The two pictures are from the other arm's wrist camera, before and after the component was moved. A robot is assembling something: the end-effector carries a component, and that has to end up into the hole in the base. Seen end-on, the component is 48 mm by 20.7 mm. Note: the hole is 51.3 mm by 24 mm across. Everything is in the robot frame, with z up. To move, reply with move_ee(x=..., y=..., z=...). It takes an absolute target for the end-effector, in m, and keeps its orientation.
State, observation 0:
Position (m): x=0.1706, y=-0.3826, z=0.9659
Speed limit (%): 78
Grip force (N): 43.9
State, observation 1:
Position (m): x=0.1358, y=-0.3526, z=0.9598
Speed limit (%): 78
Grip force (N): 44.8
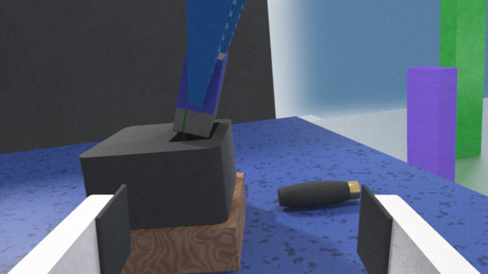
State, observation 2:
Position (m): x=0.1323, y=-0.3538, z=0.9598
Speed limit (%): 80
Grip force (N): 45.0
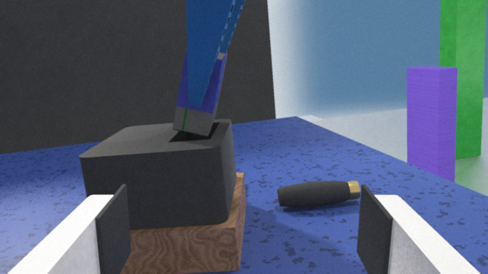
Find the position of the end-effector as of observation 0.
x=0.1706, y=-0.3826, z=0.9659

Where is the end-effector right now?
x=0.1323, y=-0.3538, z=0.9598

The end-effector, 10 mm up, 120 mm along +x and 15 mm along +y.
move_ee(x=0.2523, y=-0.3388, z=0.9698)
